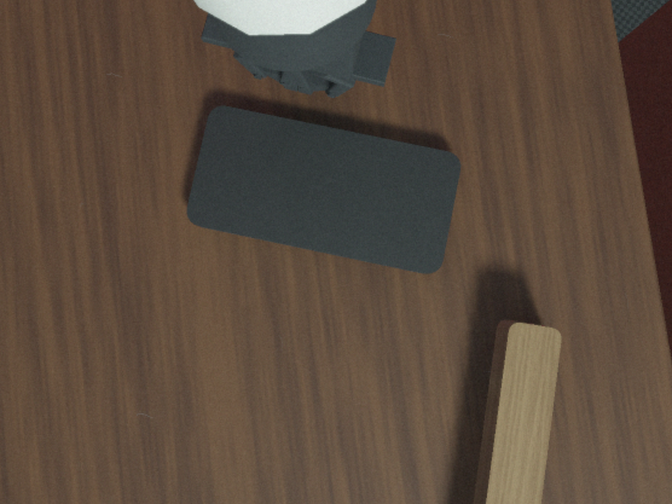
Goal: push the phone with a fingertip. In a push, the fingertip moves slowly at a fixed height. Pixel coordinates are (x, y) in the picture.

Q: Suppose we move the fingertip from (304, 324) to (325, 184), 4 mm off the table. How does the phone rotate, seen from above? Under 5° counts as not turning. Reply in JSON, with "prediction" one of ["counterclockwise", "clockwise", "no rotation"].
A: {"prediction": "no rotation"}
